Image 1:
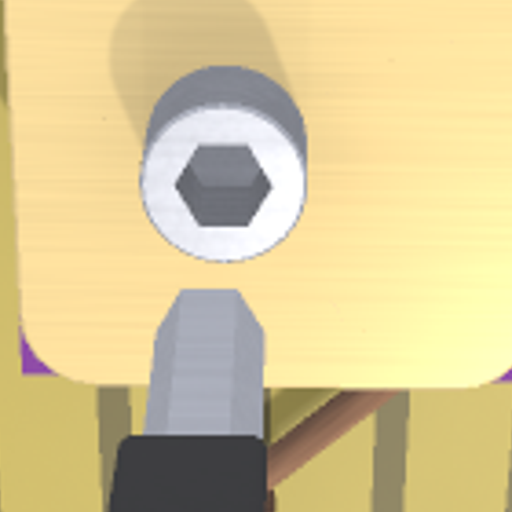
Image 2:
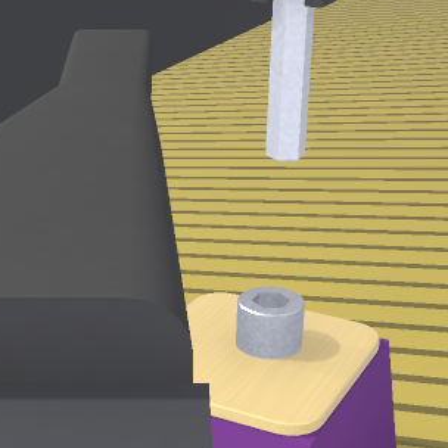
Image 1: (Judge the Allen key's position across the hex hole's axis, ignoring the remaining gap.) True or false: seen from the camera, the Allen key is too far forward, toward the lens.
True
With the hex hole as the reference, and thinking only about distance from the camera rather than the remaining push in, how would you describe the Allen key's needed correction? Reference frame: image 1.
Further from the camera
